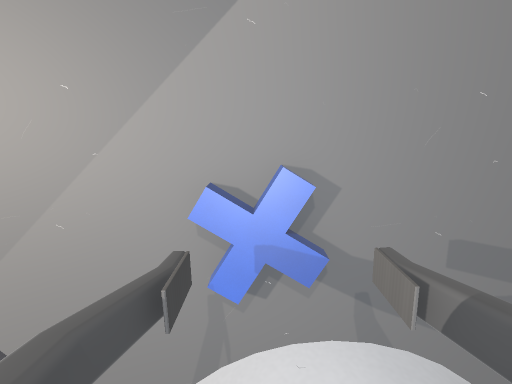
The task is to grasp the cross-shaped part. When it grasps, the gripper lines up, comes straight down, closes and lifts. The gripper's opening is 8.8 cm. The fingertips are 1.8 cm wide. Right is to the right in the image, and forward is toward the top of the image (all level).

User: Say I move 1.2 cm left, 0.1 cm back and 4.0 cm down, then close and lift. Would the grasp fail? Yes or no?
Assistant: No
